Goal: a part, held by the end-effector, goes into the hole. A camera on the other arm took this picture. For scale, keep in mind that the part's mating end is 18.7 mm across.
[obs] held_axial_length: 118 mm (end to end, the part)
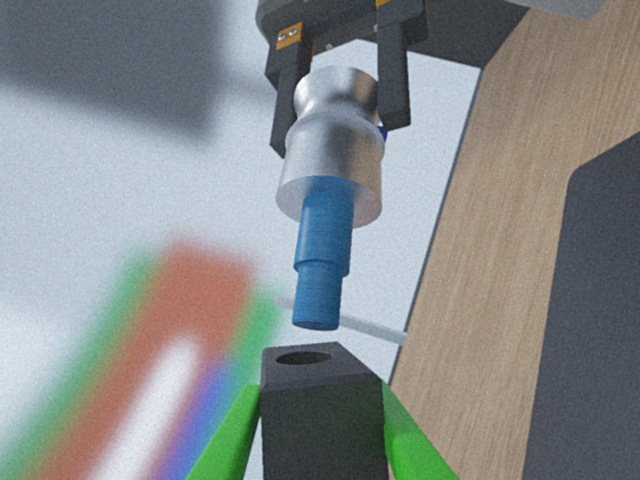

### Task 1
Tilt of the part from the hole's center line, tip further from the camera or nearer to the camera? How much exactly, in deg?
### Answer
19° nearer

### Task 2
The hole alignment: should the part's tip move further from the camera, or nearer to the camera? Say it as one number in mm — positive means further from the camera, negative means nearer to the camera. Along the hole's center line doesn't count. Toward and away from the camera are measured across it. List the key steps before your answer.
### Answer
Tip at (314, 326), hole at (303, 357)
Gap along the axis ≈ 10.8 mm
Pushed straight in, it lands at (316, 355)
Its miss has a component of 0.9 px further from the camera
Scale that way ≈ 0.61 px/mm
Offset = 0.9 / 0.61 = 1.5 mm
Answer: -1.5

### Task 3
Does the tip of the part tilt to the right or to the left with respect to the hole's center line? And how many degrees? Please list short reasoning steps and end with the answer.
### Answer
Tip at (314, 326)
50 mm back along its center line: (327, 214)
If it were straight, that would be at (307, 200)
The difference has a component of 20.6 px to the right
At about 2.33 px/mm, that's 20.6 / 2.33 = 8.8 mm
Its rear end leans asin(8.8 / 50) = 10° that way, so its tip points to the left
Answer: 10° left
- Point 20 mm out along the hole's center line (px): (301, 303)
